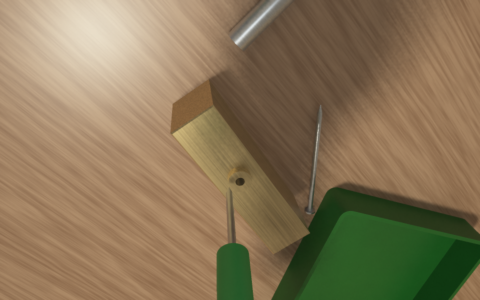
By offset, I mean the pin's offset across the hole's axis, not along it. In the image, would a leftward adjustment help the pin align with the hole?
No
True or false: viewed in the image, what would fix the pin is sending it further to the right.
True
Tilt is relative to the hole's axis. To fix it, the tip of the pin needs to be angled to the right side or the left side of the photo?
It needs to be angled to the left side.
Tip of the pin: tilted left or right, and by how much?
Right by 4°
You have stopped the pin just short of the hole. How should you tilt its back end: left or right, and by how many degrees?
Right, 4°
